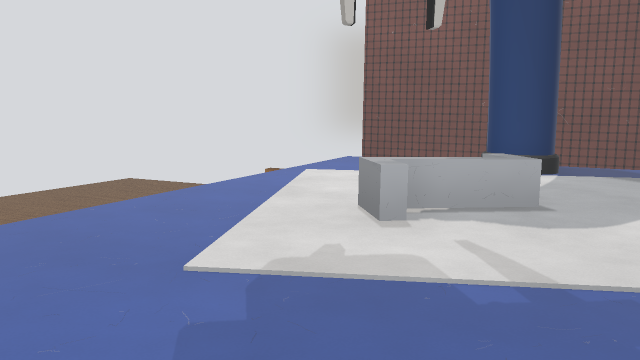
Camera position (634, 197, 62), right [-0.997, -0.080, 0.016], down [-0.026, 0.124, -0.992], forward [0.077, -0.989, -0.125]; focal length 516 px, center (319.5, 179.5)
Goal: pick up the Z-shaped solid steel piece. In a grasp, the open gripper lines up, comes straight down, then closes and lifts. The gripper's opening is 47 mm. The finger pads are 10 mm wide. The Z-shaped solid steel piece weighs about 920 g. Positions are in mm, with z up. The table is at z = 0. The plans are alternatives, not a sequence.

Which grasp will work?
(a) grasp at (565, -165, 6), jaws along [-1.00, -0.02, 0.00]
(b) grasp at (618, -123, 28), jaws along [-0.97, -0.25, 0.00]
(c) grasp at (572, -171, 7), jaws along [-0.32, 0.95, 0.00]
(c)
